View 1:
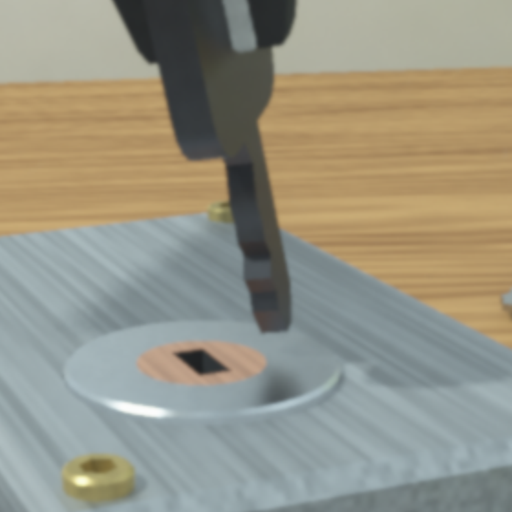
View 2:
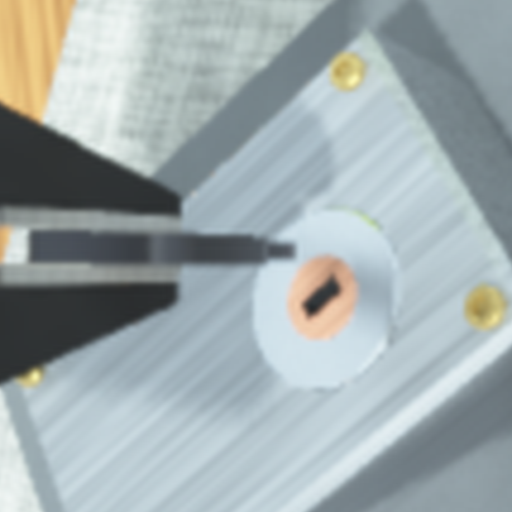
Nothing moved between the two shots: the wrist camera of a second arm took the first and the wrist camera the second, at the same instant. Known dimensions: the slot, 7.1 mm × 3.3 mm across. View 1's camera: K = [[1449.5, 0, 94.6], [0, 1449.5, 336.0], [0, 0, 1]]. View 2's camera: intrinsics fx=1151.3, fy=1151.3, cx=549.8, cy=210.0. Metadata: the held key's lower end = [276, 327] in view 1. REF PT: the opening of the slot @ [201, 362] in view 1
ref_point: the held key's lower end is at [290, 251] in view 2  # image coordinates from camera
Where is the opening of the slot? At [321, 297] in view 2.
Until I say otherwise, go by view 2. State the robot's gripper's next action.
Swing the held key's rear end 7.0° toward the top of the picture and 11.8° to the far side, pivoting on its leading end. Turn it 38.6° counterclockwise, as seen from its rear end. Move the held key 5.3 mm toward the bottom of the picture and 5.7 mm to the near side. Then push it straight in.

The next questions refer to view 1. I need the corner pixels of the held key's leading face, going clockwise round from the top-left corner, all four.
[265, 324], [291, 322], [287, 331], [261, 333]

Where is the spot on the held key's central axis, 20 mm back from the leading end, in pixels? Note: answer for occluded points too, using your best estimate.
[235, 133]

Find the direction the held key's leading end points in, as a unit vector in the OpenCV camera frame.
[0.24, 0.88, 0.42]

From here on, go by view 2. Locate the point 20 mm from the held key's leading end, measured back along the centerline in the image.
[208, 250]

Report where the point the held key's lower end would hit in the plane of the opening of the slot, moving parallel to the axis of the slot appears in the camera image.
[301, 254]

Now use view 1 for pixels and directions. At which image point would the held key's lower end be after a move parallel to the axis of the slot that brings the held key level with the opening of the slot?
[276, 351]
